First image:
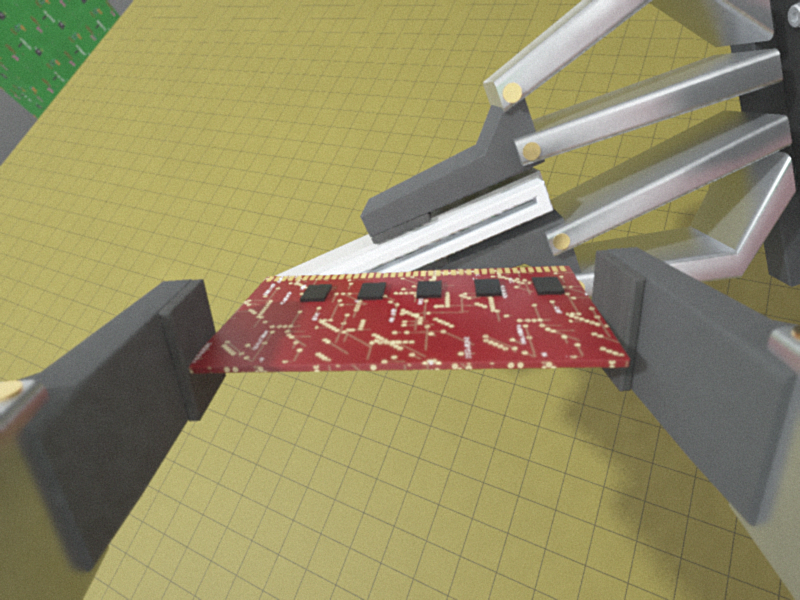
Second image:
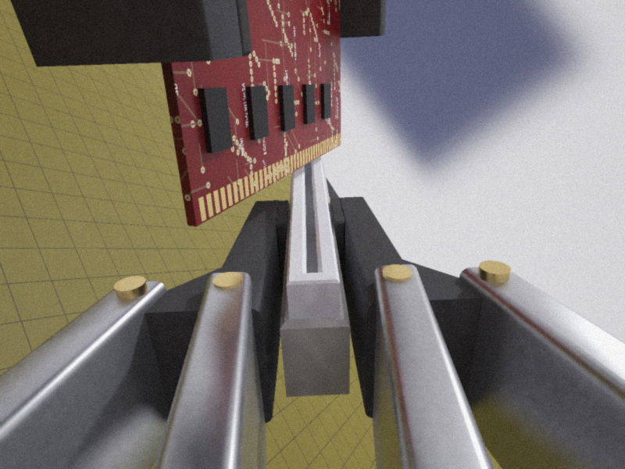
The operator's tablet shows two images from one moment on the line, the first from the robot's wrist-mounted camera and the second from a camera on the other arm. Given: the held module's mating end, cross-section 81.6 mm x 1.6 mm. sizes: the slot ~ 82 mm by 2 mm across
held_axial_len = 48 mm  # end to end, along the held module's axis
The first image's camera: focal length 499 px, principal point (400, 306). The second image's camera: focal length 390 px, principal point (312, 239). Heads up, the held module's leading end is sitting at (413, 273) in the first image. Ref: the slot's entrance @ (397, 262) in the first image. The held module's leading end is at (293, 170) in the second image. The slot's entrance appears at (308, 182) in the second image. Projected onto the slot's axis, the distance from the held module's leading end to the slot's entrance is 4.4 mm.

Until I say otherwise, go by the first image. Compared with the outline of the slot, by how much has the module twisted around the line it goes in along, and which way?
Clockwise, 20°.
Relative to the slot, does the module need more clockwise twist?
No.
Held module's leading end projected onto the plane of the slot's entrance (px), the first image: (412, 268)
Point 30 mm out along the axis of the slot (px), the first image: (399, 302)
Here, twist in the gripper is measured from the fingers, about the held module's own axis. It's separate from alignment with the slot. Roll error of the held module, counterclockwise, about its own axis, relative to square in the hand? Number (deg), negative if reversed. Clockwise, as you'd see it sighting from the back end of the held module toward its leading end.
0
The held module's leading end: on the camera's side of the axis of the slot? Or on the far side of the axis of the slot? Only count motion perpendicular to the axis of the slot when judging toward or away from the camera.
Far side
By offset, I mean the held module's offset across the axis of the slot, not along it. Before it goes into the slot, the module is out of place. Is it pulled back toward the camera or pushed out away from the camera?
Pushed out
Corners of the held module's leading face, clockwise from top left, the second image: (195, 222), (334, 145), (339, 145), (203, 223)
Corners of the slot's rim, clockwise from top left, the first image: (270, 313), (531, 199), (534, 206), (274, 319)
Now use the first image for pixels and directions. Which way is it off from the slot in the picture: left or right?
Right
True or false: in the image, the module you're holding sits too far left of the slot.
False
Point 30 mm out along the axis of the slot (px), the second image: (302, 50)
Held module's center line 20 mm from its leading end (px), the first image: (408, 304)
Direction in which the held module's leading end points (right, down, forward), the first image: [0.08, -0.41, 0.91]
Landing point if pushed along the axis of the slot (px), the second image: (294, 187)
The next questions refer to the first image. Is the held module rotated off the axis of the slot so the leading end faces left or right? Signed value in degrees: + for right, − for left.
6
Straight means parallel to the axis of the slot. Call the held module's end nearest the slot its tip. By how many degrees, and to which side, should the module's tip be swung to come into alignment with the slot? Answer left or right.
6 degrees, left
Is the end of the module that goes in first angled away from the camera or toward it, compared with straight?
toward
